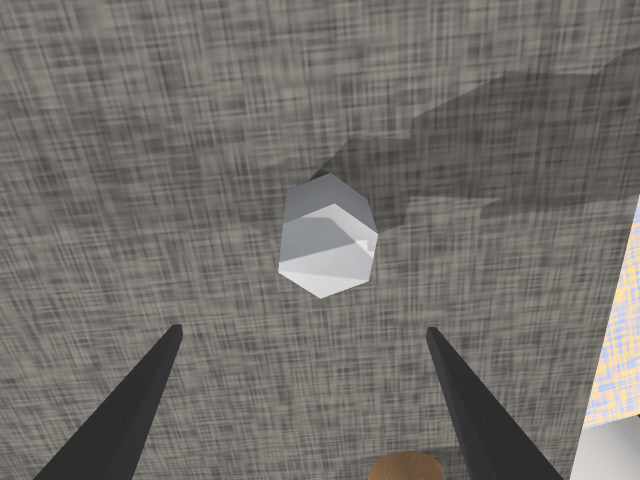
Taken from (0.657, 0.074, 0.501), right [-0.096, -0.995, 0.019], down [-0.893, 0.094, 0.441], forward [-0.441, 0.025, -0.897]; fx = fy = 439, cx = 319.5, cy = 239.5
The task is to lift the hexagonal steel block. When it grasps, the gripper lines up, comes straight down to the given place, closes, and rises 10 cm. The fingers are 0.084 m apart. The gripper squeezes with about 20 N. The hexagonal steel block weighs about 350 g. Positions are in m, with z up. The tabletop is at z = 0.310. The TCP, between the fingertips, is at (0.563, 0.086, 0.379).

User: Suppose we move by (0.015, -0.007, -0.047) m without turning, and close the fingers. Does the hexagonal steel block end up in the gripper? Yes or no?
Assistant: Yes

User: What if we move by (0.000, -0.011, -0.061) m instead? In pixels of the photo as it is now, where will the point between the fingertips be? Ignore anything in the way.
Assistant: (330, 247)

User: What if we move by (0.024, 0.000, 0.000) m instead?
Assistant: (297, 270)

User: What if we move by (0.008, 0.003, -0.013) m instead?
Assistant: (295, 291)

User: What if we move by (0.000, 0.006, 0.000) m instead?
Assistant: (288, 332)
